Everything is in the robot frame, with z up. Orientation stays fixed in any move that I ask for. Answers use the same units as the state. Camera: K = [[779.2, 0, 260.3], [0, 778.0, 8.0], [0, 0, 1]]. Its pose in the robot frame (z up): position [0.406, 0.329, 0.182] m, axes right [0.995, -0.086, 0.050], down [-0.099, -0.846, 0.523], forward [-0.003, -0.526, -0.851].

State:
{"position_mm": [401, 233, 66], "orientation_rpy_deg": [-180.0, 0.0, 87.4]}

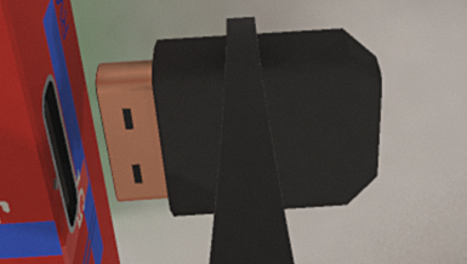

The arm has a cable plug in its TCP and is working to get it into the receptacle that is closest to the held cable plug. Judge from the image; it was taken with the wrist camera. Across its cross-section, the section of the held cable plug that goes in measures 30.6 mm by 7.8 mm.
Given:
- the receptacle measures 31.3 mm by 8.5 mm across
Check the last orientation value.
[-180.0, 0.0, 87.4]
